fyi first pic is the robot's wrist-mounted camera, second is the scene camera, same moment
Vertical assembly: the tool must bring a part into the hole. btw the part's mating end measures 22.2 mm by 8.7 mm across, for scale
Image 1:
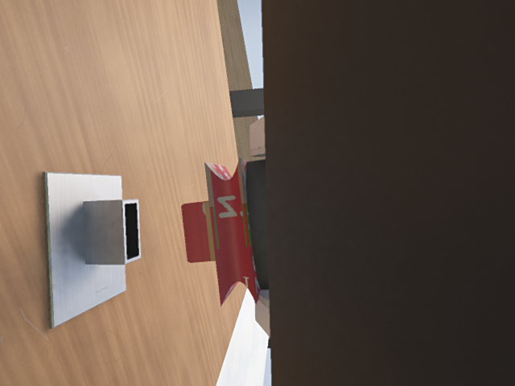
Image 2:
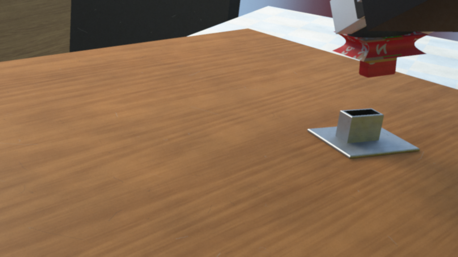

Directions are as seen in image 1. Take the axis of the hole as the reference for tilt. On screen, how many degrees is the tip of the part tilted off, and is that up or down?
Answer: 5°, down
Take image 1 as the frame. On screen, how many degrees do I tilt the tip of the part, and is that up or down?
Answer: 5°, up
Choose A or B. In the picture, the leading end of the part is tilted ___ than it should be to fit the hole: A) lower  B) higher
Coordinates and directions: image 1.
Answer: A
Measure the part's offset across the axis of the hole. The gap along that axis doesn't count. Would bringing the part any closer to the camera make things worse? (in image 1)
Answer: Yes
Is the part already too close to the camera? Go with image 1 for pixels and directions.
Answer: Yes
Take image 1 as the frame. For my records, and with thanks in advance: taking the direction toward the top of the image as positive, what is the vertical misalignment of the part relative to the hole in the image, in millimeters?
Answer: -0.9 mm
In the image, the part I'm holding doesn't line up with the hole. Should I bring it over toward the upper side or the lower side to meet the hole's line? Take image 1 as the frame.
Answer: upper
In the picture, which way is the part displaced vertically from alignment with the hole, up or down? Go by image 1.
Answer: Down
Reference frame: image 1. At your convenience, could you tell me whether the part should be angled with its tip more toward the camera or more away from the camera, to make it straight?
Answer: Away
